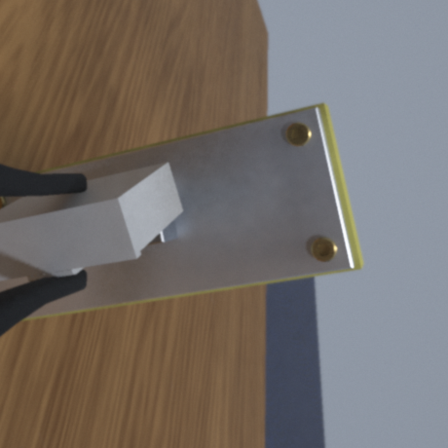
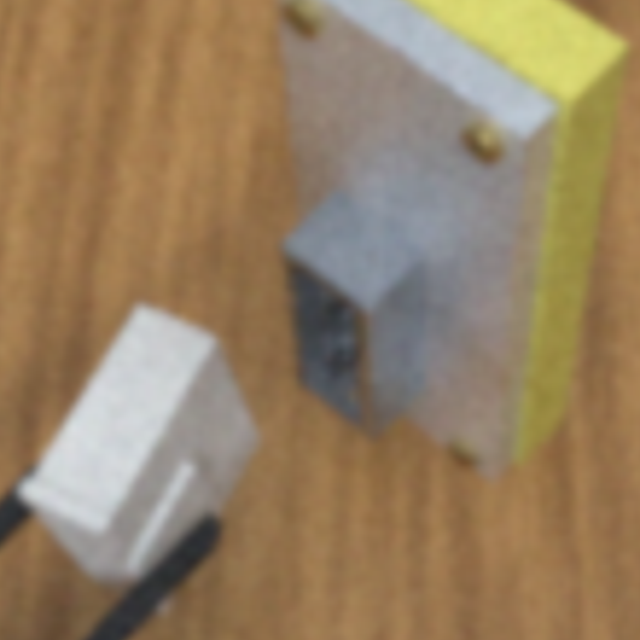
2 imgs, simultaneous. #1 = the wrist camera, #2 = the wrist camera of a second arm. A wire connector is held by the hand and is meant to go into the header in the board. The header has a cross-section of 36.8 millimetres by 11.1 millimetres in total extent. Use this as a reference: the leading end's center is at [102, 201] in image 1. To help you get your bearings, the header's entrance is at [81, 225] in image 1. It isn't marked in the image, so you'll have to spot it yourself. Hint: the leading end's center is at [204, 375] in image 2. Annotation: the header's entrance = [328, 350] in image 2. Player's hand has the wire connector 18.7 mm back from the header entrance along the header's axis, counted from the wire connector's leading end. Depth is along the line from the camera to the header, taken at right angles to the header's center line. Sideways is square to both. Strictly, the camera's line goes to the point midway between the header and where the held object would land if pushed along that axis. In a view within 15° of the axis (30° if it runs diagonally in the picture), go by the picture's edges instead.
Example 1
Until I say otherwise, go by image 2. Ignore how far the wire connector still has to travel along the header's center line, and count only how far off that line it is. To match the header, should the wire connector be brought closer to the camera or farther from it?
Farther
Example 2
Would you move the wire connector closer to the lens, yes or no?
No
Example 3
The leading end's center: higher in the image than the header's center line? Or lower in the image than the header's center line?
Higher
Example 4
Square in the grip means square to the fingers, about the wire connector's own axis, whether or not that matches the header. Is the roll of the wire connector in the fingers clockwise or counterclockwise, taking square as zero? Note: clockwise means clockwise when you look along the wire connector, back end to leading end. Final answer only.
Counterclockwise
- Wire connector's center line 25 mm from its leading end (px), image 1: [45, 240]
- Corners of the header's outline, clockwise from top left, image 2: [292, 262], [354, 310], [360, 428], [306, 385]
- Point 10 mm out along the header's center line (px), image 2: [280, 398]
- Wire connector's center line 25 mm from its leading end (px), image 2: [106, 542]
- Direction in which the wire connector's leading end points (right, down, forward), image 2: [0.44, -0.81, 0.38]
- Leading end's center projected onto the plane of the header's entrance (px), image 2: [301, 281]
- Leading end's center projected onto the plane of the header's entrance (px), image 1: [132, 198]
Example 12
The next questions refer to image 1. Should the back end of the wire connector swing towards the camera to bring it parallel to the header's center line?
Yes
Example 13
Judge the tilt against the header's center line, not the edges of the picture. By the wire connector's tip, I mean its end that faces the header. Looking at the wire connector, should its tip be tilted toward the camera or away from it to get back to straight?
away
